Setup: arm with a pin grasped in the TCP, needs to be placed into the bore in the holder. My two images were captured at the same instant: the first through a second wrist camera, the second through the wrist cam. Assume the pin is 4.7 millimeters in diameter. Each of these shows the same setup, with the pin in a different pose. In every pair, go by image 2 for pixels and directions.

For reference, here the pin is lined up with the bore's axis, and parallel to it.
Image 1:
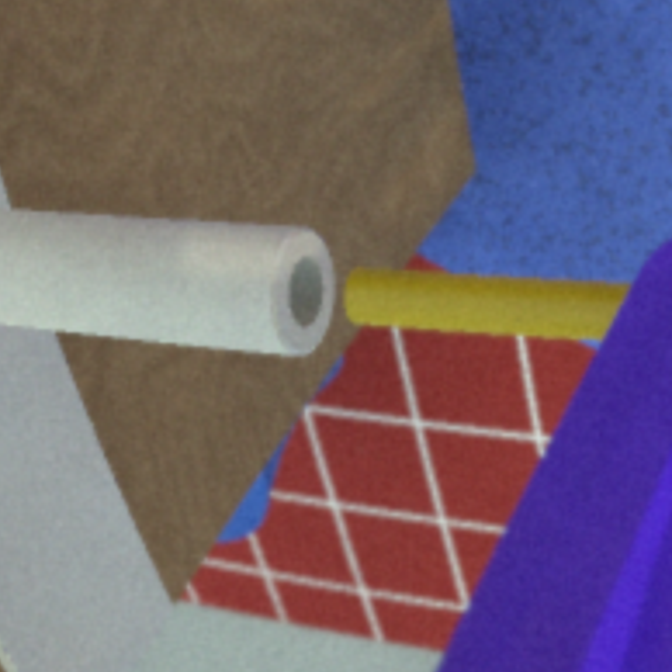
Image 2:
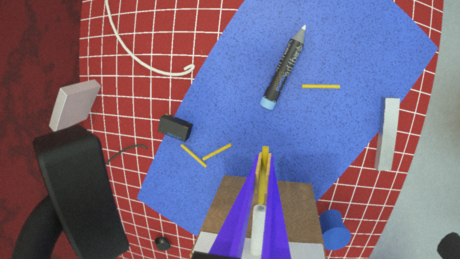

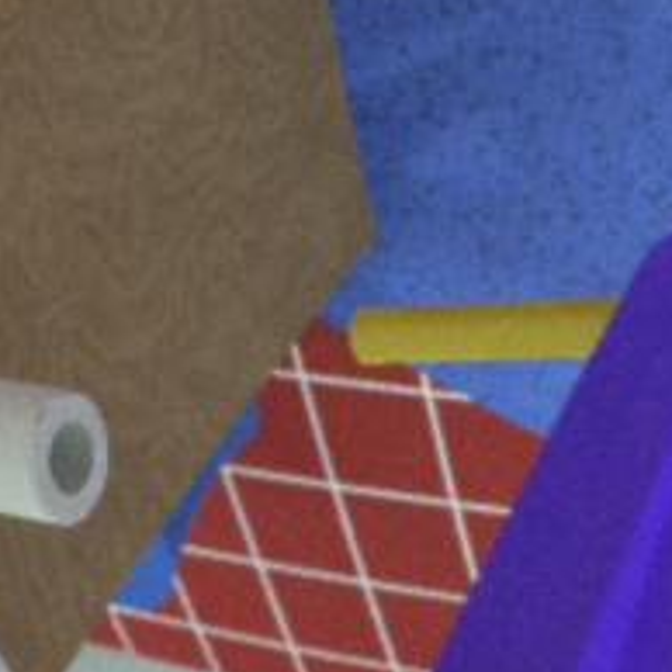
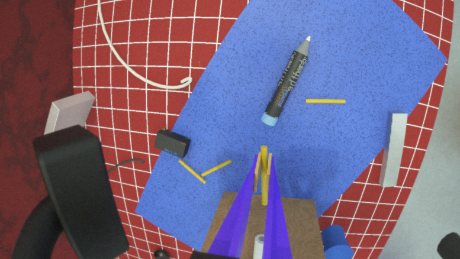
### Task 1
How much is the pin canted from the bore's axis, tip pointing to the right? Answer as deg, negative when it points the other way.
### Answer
5.4
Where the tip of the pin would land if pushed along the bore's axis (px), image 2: [262, 223]

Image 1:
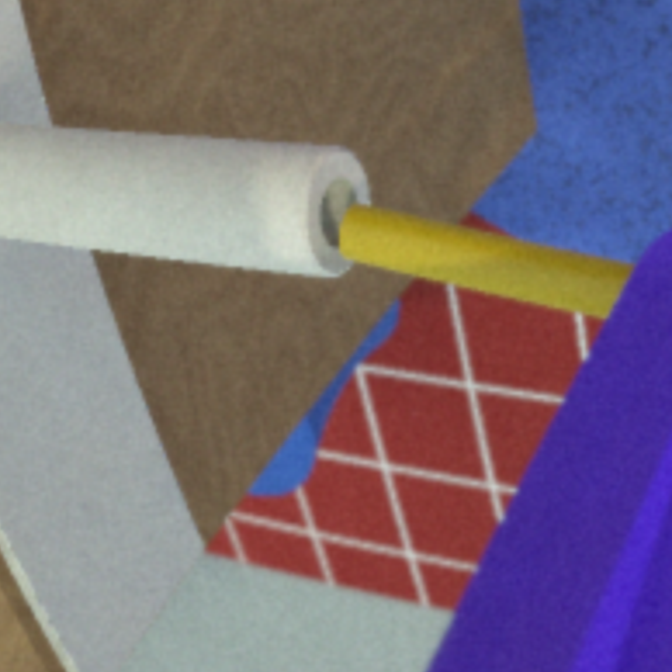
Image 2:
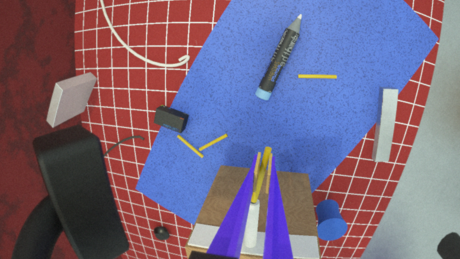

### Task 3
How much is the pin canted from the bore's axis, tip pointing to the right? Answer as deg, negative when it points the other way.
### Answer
-9.4

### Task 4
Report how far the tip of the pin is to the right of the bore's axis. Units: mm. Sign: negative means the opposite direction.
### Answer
0.6
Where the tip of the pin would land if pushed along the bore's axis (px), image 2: [253, 202]

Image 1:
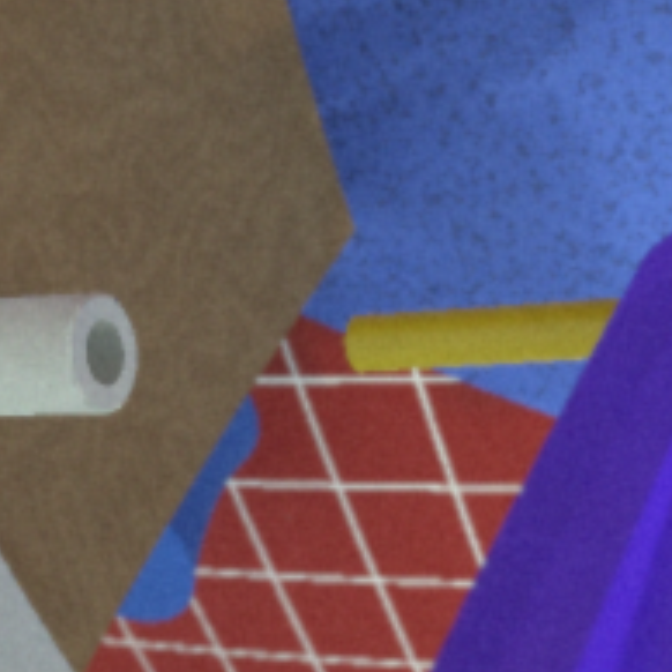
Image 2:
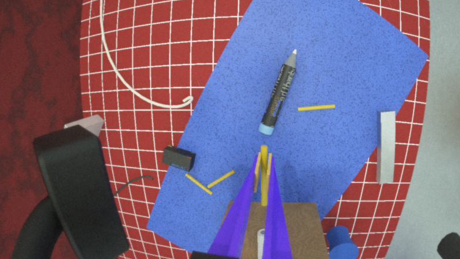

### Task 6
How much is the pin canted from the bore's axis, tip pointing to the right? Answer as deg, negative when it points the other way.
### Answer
0.1

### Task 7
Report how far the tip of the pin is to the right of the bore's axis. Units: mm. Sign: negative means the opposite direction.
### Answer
0.3
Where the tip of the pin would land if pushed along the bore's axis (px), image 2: [264, 232]
